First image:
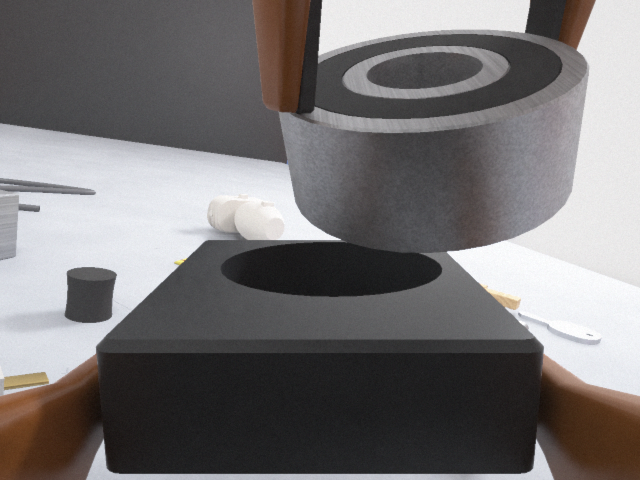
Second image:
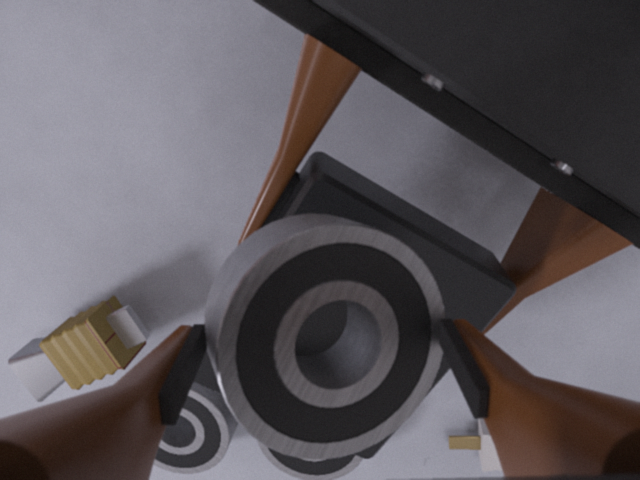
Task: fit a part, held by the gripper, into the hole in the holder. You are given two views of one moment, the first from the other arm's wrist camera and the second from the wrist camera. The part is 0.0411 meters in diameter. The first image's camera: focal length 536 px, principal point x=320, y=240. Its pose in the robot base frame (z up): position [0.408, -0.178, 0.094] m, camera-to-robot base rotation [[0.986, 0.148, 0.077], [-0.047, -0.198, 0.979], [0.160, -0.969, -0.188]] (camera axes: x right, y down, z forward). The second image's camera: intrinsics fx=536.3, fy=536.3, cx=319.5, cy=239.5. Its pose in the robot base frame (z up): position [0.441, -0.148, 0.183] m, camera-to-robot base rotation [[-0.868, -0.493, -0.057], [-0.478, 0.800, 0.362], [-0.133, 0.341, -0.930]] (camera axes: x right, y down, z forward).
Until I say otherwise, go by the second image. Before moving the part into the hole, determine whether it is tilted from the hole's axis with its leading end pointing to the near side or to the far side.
Far side

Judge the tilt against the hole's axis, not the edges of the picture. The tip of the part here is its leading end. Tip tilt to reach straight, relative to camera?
15° toward the camera.

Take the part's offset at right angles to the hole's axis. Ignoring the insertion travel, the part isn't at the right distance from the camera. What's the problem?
It's too close to the camera.

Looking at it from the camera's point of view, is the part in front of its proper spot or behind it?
front

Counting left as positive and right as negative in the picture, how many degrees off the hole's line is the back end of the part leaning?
-18°

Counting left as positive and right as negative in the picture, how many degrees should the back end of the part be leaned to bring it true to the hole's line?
18°
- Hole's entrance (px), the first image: x=330, y=263
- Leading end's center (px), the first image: x=426, y=174
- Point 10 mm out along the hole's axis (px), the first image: x=331, y=212
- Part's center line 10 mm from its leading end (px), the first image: x=424, y=112
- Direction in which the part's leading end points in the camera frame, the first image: [0.13, 0.82, 0.55]
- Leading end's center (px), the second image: x=310, y=317
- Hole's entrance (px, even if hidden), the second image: x=322, y=355
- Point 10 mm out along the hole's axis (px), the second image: x=323, y=382
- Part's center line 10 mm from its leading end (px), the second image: x=327, y=333
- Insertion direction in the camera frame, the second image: [-0.01, -0.42, 0.91]
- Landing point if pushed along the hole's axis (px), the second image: x=311, y=272
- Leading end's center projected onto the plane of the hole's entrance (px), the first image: x=421, y=291
